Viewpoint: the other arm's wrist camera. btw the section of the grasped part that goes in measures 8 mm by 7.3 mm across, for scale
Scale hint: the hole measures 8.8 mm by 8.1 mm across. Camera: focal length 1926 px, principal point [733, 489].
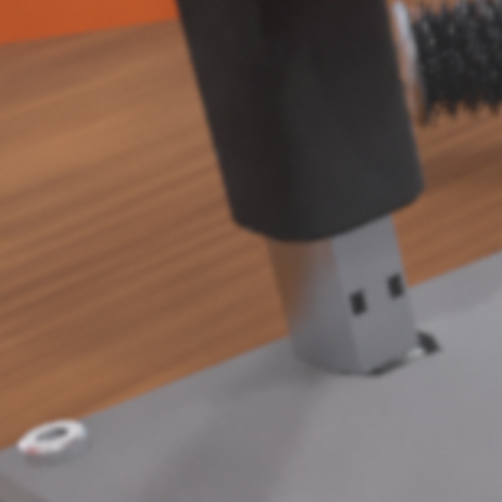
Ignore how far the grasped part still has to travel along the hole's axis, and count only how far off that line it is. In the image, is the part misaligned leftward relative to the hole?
Yes
